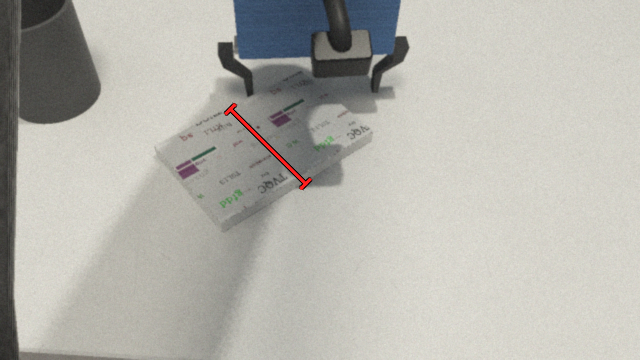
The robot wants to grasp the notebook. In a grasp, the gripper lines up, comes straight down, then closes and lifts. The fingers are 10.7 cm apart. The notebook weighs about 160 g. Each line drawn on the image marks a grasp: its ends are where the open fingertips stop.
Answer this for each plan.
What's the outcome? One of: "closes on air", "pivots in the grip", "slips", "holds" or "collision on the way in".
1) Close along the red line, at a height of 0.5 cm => holds
